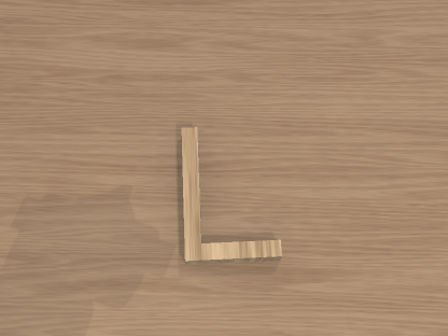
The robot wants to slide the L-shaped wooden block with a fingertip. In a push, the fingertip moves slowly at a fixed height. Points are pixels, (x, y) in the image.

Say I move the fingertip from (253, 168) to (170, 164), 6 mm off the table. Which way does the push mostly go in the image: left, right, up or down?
left

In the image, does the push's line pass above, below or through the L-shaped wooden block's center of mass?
Above it

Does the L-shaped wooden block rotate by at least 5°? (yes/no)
yes
